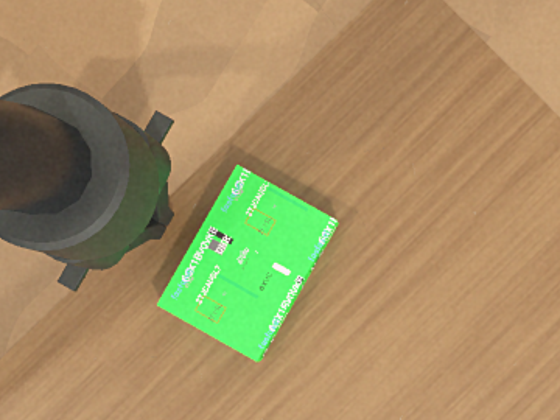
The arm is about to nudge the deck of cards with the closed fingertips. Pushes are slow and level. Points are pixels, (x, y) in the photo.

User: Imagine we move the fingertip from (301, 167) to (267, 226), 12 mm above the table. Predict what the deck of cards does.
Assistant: It slides along with almost no turn.
